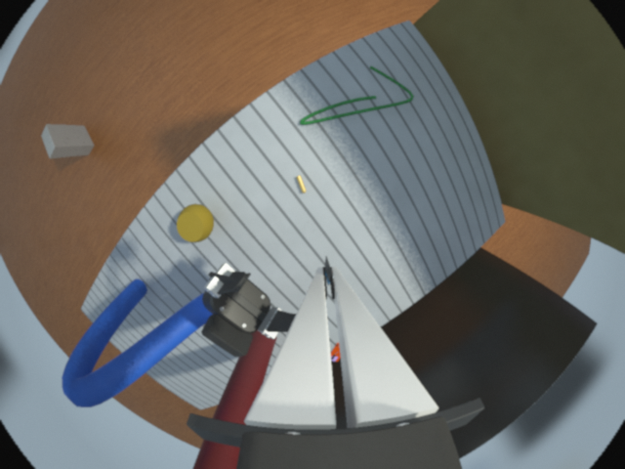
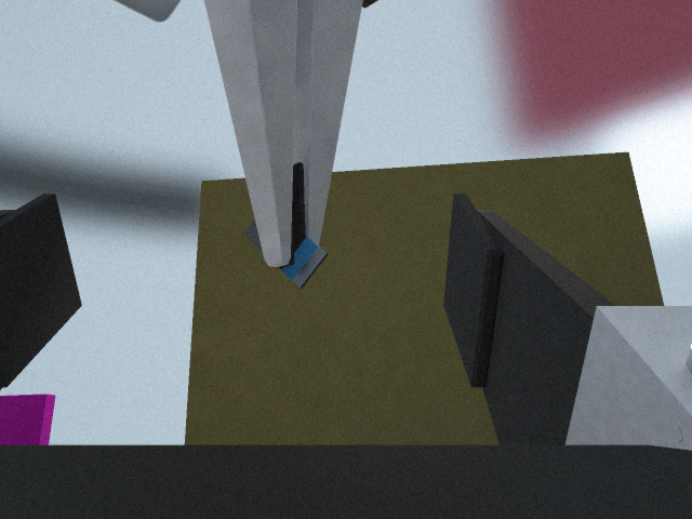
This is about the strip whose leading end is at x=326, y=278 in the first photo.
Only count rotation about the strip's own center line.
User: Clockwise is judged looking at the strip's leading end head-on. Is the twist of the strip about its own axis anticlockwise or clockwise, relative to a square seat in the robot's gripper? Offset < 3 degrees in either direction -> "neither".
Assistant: clockwise
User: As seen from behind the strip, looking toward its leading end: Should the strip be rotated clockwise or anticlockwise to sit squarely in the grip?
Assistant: clockwise
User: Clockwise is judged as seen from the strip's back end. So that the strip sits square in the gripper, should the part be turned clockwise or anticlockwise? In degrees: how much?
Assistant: 15.7 degrees clockwise
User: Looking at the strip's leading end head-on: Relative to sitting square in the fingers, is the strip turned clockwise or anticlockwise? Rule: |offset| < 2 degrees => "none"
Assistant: clockwise
